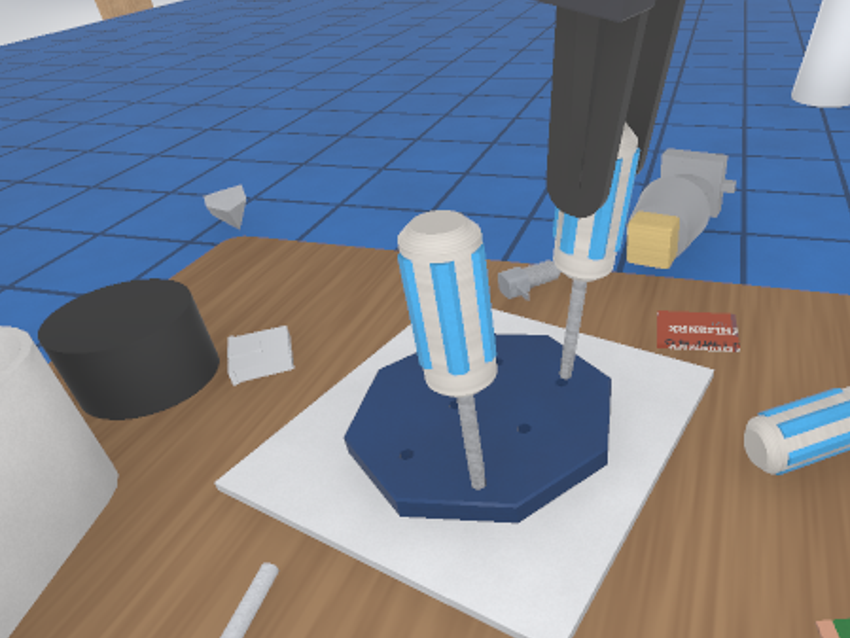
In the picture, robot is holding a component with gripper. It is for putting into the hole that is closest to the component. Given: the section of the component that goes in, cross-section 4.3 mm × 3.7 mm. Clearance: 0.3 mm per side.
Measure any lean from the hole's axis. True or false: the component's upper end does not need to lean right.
true
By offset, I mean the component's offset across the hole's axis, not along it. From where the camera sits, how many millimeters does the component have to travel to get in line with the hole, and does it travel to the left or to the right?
1.2 mm, to the left
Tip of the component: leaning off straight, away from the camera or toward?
Away
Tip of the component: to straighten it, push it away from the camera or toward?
Toward
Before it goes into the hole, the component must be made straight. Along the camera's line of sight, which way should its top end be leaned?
Away from the camera
